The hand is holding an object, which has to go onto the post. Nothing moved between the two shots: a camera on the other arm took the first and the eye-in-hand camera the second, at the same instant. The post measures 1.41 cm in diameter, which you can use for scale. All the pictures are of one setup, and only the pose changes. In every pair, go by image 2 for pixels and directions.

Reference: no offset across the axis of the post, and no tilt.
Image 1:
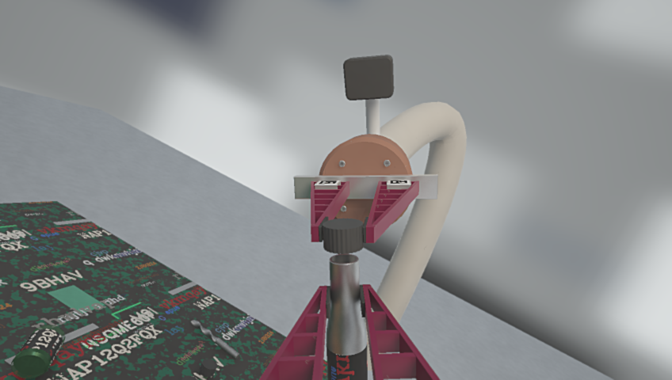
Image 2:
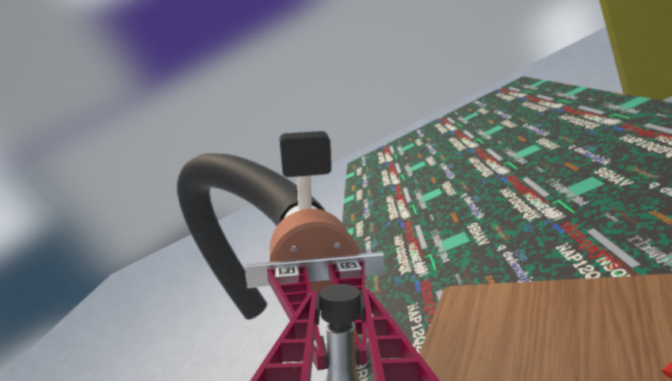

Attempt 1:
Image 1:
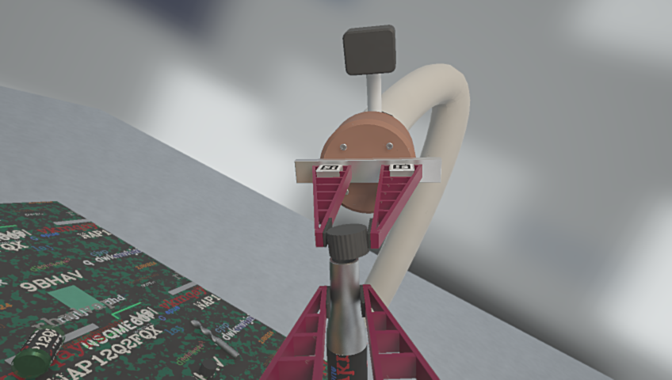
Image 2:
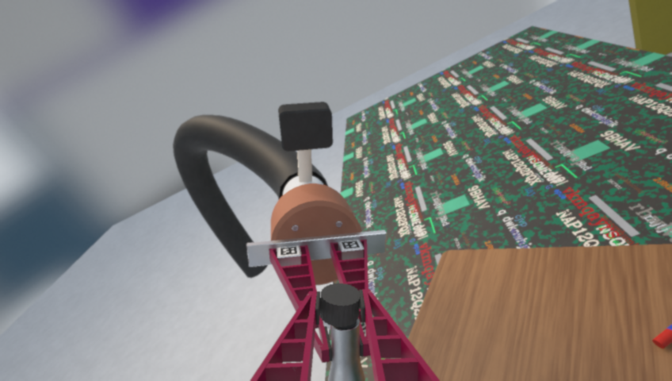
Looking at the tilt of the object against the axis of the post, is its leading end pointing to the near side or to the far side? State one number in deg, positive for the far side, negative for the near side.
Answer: 1

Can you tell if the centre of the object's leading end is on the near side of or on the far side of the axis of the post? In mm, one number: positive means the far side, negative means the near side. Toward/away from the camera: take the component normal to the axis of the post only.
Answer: 1

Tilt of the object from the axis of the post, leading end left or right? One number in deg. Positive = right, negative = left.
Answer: -5

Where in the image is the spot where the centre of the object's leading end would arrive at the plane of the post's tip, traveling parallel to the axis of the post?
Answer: (339, 320)
